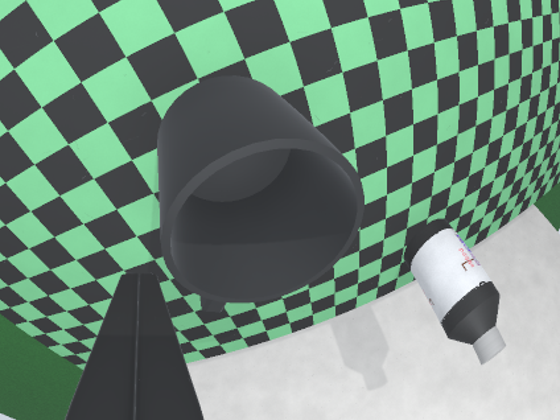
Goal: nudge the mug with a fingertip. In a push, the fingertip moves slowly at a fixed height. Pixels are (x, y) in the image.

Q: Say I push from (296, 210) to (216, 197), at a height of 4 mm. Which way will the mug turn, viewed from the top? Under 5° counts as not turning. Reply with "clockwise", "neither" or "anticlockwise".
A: clockwise
